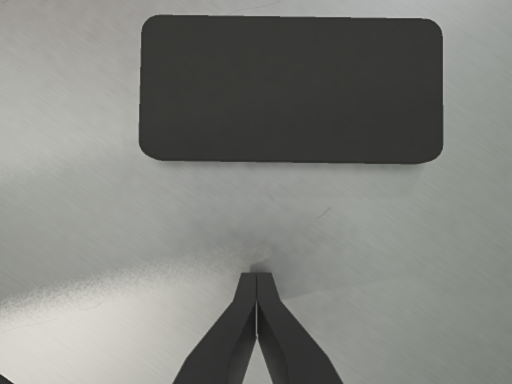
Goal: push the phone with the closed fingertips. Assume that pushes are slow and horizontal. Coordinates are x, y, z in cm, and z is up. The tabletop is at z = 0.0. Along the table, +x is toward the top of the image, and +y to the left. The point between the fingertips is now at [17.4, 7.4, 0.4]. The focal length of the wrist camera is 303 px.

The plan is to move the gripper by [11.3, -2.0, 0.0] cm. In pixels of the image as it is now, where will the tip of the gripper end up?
[299, 43]

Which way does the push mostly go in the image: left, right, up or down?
up

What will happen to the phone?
It slides along with almost no turn.

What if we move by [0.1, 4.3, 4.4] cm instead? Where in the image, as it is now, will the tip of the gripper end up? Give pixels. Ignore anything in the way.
[117, 328]

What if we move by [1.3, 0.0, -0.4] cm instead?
[256, 258]
